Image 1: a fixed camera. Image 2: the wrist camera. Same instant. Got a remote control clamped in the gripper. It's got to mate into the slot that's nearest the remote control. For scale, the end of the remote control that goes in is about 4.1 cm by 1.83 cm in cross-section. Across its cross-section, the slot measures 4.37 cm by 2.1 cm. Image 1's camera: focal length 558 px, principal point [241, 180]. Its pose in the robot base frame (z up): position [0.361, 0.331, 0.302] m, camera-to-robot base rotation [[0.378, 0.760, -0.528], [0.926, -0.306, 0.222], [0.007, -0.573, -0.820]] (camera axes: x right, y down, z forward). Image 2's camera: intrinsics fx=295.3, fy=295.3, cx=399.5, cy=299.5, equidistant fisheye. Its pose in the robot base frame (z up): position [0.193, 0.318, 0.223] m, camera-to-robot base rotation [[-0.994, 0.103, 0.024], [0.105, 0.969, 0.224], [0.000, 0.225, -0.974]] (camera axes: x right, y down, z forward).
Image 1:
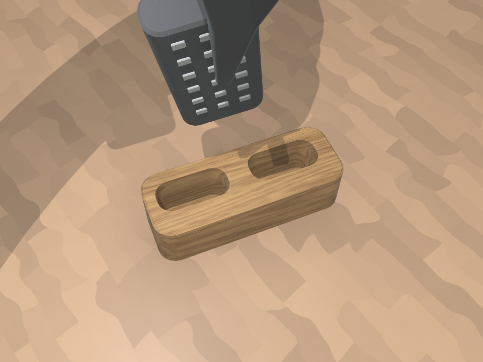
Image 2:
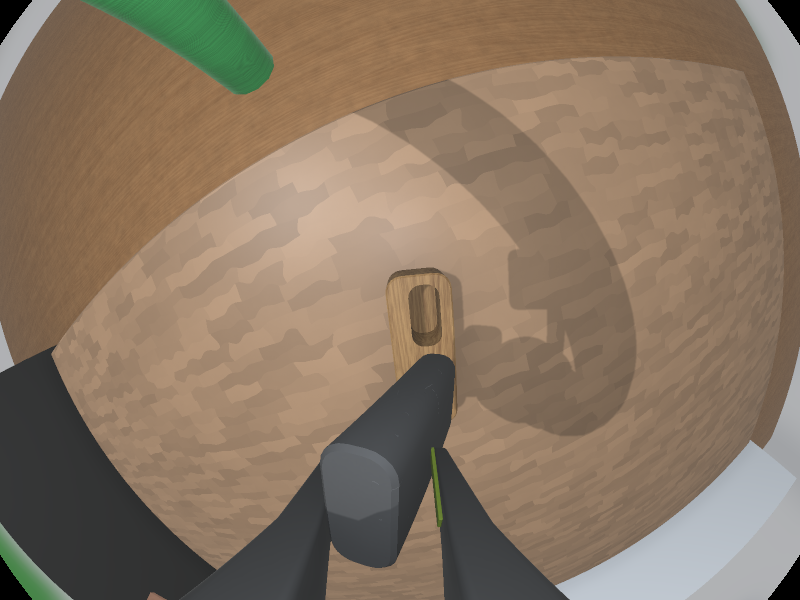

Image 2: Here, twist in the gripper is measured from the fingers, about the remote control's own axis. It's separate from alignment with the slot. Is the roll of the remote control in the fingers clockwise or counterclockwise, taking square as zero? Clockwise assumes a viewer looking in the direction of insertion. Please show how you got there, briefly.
Across its leading end, its midline runs from [418, 392] to [450, 396]
Square in the fingers, that would run from [418, 393] to [450, 395]
So it's rolled about 2° clockwise
Answer: Clockwise
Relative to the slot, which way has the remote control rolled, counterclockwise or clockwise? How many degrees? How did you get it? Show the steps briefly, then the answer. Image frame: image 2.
Across its leading end, its midline runs from [418, 392] to [450, 396]
Matched to the slot, that would run from [418, 394] to [451, 394]
So it's rolled about 6° clockwise
Answer: 6° clockwise
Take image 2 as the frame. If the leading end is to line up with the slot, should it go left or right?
Right
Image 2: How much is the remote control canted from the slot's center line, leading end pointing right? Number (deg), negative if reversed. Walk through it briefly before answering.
Leading end at [434, 394]
50 mm back along its center line: [403, 447]
If it were straight, that would be at [449, 469]
The difference has a component of 38.5 px left
At about 3.05 px/mm, that's 38.5 / 3.05 = 12.6 mm
Its tail end leans asin(12.6 / 50) = 15° that way, so its leading end points right
Answer: +15
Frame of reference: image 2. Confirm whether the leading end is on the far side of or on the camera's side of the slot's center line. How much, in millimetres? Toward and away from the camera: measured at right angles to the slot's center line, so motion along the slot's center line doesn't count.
17.9 mm to the far side
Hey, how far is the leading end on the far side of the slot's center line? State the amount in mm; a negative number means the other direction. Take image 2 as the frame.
+17.9
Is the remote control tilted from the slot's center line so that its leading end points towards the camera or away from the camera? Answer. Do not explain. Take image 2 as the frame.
Away
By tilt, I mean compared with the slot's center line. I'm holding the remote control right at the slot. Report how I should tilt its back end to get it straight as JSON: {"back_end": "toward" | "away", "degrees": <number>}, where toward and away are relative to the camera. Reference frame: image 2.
{"back_end": "away", "degrees": 14}
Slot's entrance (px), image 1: [192, 188]
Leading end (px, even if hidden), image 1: [221, 101]
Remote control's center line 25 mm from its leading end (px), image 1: [215, 78]
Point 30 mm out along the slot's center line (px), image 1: [189, 157]
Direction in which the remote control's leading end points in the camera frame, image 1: [0.06, 0.26, 0.96]
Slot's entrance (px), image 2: [425, 316]
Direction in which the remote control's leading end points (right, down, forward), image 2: [0.30, -0.05, 0.95]
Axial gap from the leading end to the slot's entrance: 69.6 mm
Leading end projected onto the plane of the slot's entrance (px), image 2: [423, 342]
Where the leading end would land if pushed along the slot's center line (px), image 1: [223, 182]
